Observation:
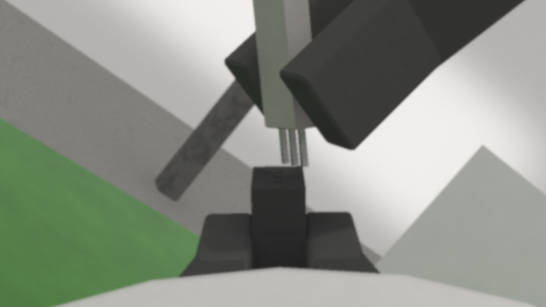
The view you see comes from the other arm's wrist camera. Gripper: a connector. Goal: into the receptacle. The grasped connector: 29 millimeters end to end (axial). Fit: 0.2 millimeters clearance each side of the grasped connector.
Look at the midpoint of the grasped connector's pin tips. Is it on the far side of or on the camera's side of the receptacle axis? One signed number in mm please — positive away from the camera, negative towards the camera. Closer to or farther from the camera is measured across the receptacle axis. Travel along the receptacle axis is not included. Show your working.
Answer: Tip at (294, 165), receptacle at (278, 176)
Gap along the axis ≈ 2.0 mm
Pushed straight in, it lands at (295, 176)
Its miss has a component of 0.1 px away from the camera
Scale that way ≈ 1.38 px/mm
Offset = 0.1 / 1.38 = 0.1 mm
Answer: 0.1
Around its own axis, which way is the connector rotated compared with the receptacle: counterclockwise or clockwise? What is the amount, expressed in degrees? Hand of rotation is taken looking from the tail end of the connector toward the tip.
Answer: 27° counterclockwise
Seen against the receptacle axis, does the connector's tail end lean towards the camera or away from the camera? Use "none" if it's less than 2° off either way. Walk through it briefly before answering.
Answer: If it were straight, the connector would be seen about 77° from end-on
It's seen about 82° from end-on
Its tail end leans 82 - 77 = 5° away from the camera, so its tip points towards the camera
Answer: away
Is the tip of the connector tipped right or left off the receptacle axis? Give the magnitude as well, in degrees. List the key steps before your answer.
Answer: Tip at (294, 165)
20 mm back along its center line: (283, 48)
If it were straight, that would be at (293, 48)
The difference has a component of 9.7 px left
At about 5.93 px/mm, that's 9.7 / 5.93 = 1.6 mm
Its tail end leans asin(1.6 / 20) = 5° that way, so its tip points right
Answer: 5° right
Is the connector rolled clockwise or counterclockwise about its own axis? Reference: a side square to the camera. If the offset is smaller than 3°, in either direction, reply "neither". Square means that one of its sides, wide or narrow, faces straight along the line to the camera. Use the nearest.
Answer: counterclockwise
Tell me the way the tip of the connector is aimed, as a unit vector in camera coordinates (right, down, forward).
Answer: [0.09, 0.97, 0.21]
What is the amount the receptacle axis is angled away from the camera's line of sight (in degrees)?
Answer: 76
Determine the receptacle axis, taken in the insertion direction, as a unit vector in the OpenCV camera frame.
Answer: [0.01, 0.95, 0.30]
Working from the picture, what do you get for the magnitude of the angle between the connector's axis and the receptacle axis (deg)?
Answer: 7
